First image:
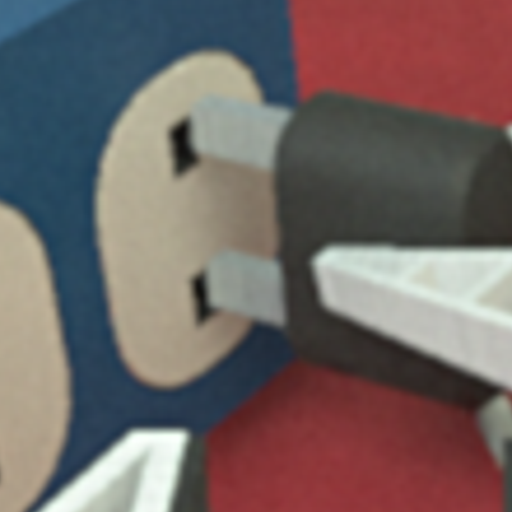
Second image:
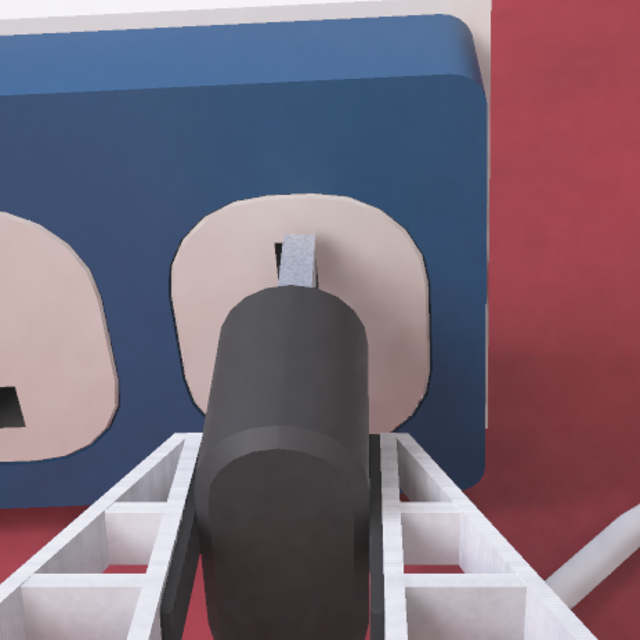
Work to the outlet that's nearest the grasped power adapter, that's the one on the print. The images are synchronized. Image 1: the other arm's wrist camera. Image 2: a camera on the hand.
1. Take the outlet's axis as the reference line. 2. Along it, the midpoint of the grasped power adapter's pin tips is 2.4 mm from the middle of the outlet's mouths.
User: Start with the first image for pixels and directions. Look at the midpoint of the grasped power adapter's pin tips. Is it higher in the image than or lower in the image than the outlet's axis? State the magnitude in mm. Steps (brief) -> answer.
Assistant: Leading end at x=207, y=200, outlet at x=194, y=222
Gap along the axis ≈ 2.4 mm
Pushed straight in, it lands at x=192, y=196
Its miss has a component of 24.5 px up in the image
Scale that way ≈ 7.75 px/mm
Offset = 24.5 / 7.75 = 3.2 mm
Answer: higher, 3.2 mm

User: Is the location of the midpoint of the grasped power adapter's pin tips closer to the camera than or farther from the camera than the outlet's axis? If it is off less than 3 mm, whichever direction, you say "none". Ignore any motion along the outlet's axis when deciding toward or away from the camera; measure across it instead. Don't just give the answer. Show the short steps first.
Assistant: The first image: leading end at x=207, y=200, outlet at x=194, y=222
The second image: leading end at x=302, y=321, outlet at x=303, y=333
Let g be the gap along the axis, d the offset away from the first image's camera, and s the offset downward in the first image
s ≈ -3.2 mm
In the first image it looks 0.9 mm out along the axis: 0.81 g + 0.59 d = 0.9
In the second image it looks -0.2 mm across the axis (right is positive): 0.89 d - 0.46 s = -0.2
Solving: g = 2.5 mm, d = -1.9 mm
Answer: none

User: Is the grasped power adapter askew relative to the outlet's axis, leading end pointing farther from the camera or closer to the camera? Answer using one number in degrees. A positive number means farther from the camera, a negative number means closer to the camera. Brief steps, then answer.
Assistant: Leading end at x=207, y=200
20 mm back along its center line: x=335, y=233
If it were straight, that would be at x=335, y=232
The difference has a component of 0.3 px farther from the camera
At about 4.36 px/mm, that's 0.3 / 4.36 = 0.1 mm
Its rear end leans asin(0.1 / 20) = 0° that way
Answer: 0
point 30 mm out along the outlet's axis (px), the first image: x=387, y=272
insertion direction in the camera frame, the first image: [-0.85, -0.17, 0.49]
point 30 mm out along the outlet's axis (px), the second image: x=292, y=487
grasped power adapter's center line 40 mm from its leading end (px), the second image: x=286, y=547
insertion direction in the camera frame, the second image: [0.00, -0.53, 0.85]
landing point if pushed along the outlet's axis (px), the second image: x=303, y=311
